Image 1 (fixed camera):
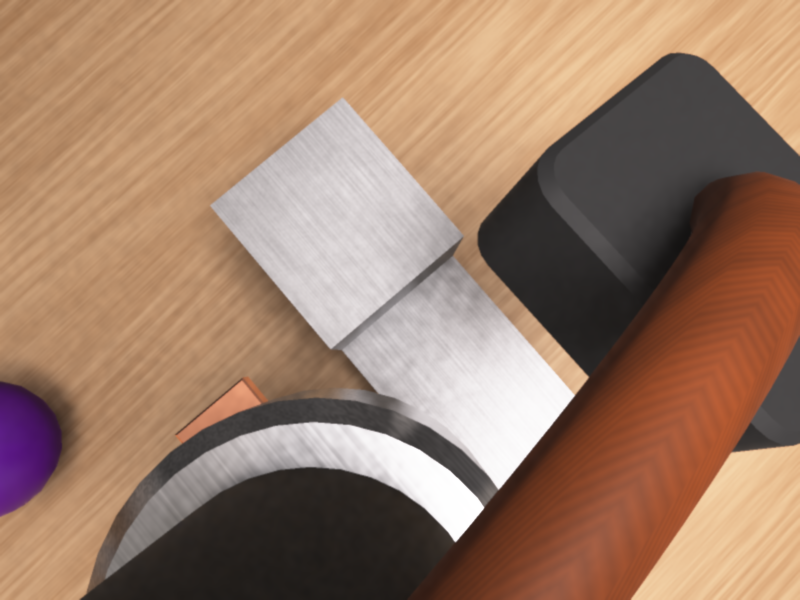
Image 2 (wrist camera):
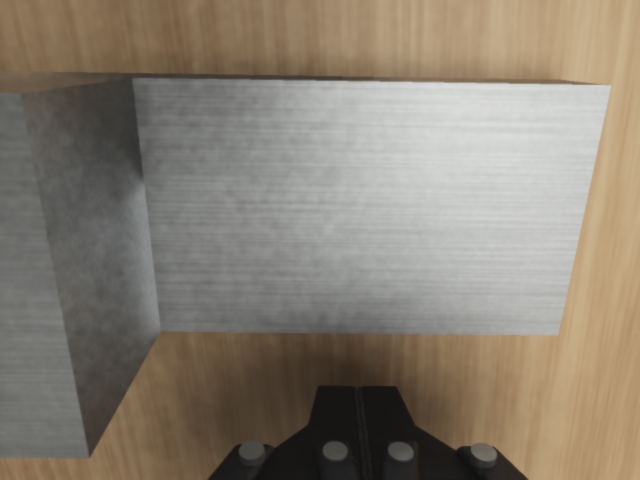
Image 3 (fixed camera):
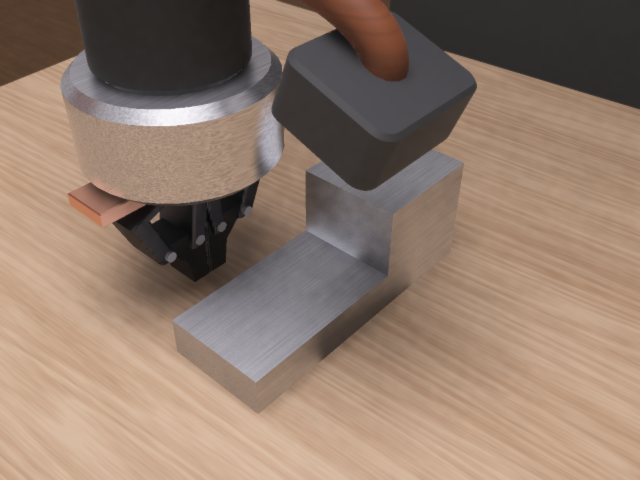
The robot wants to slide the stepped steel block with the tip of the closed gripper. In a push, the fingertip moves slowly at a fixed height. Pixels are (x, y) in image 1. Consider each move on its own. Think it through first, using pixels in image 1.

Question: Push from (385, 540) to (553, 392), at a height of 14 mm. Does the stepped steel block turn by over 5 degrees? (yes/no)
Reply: Center of mass: (392, 295)
Looking along the push, its line passes 56 mm right of the center of mass.
Pushing on the right turns it counterclockwise.
Answer: yes

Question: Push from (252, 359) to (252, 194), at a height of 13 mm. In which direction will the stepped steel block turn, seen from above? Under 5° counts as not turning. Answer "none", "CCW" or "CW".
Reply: Center of mass: (392, 295)
Looking along the push, its line passes 45 mm left of the center of mass.
Pushing on the left turns it clockwise.
Answer: CW
